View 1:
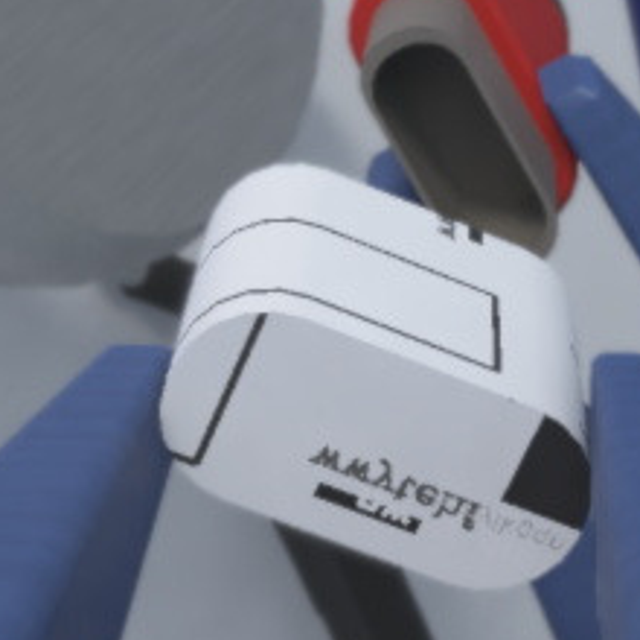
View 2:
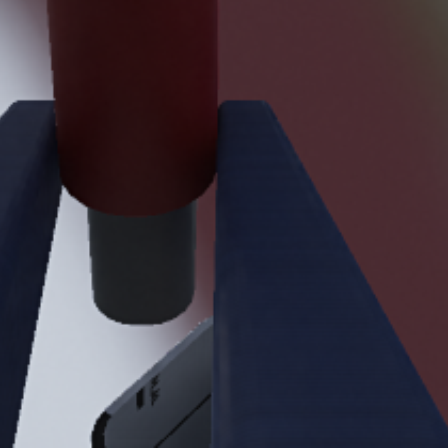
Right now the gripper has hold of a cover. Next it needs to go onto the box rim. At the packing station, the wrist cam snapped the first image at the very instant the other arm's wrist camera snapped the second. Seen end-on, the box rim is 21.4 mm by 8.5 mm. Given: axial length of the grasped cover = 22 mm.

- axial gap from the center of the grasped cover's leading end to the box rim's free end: 2.0 cm
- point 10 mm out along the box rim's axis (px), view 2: [150, 316]
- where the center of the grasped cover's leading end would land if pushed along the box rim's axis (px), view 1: [404, 187]
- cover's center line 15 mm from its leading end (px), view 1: [382, 396]
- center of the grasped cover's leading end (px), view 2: [205, 391]

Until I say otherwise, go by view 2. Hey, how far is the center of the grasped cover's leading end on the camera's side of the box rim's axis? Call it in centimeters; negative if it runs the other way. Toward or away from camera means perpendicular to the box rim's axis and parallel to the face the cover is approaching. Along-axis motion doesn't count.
0.1
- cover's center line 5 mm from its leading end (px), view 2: [205, 430]
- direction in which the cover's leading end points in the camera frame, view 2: [0.00, -0.88, -0.48]

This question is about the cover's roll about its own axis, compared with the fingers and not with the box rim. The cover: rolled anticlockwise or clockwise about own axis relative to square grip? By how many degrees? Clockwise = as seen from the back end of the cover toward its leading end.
clockwise, 23°
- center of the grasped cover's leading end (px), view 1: [389, 287]
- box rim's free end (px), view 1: [459, 155]
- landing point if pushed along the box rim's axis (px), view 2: [203, 236]

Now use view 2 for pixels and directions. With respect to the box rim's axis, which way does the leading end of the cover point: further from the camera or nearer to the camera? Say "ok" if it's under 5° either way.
ok

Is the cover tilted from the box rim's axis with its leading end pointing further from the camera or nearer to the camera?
further
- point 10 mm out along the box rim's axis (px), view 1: [456, 201]

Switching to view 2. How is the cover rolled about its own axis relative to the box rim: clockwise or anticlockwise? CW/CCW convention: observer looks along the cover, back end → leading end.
anticlockwise

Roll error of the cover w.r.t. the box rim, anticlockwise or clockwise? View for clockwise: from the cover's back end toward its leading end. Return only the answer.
anticlockwise
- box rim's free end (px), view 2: [147, 234]
